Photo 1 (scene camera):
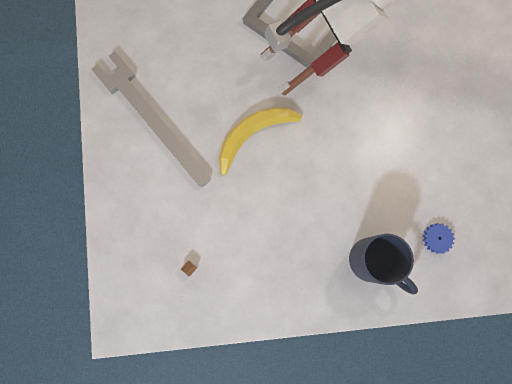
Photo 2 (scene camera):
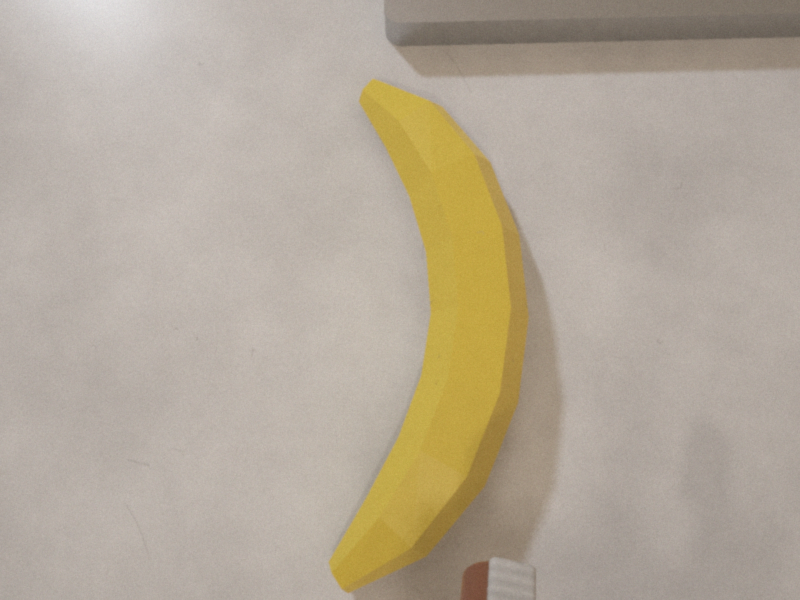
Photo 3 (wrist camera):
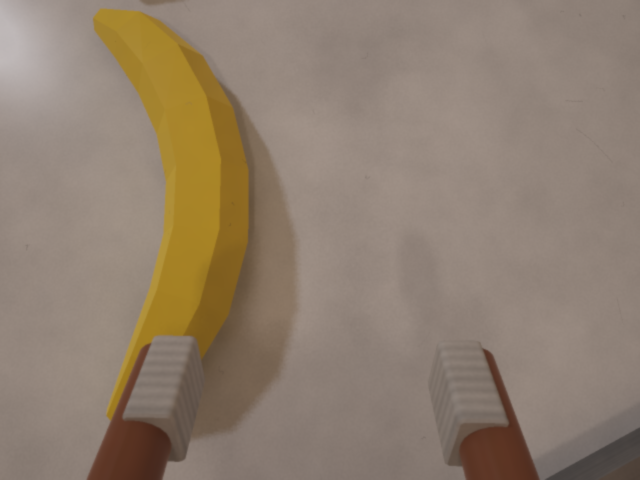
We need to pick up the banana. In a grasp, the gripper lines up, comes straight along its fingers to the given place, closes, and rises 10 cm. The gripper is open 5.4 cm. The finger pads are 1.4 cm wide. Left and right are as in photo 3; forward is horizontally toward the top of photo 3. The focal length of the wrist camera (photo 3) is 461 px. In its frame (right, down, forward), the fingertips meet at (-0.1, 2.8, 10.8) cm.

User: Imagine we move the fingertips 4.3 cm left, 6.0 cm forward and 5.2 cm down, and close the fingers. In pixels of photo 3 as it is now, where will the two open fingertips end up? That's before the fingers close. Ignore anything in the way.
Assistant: (129, 192) and (273, 194)

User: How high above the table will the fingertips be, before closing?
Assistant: 1.9 cm

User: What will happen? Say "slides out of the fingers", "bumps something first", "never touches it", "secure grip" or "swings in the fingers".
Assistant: secure grip

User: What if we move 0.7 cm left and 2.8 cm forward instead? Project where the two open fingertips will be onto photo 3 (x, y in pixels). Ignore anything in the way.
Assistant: (179, 244) and (396, 248)

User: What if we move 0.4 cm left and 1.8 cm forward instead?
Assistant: (188, 284) and (409, 288)
